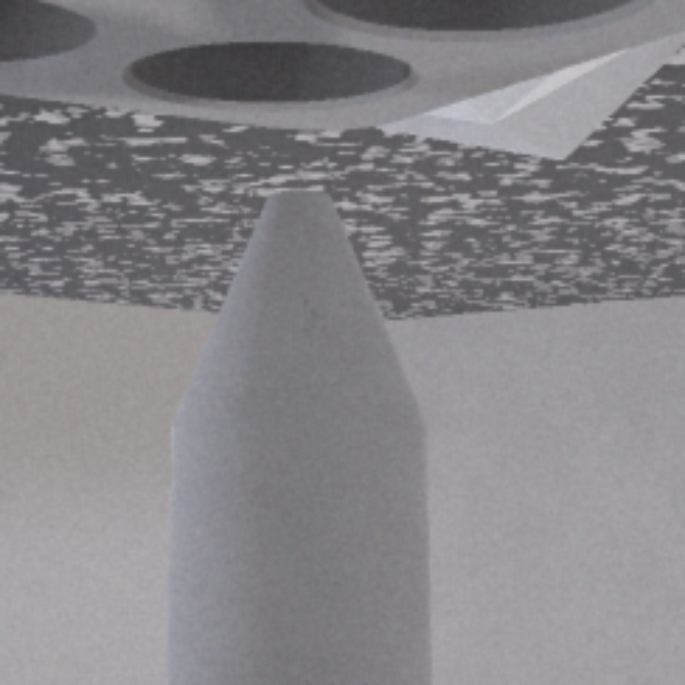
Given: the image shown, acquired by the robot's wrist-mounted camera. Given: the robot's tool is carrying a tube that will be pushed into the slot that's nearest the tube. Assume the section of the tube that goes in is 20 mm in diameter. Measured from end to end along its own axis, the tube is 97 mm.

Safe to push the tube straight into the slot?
No. Shift the tube 2.4 mm left and 2.8 mm toward the camera. Then slide it straight in.
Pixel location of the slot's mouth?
(270, 79)
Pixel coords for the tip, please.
(299, 195)
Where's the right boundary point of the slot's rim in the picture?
(410, 80)
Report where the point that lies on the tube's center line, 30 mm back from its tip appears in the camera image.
(299, 586)
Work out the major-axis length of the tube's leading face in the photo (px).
61 px
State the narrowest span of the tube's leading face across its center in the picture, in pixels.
10 px
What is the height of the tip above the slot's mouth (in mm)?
9.0 mm
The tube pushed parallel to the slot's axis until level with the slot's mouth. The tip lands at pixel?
(299, 87)
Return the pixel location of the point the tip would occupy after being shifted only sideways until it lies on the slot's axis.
(270, 189)
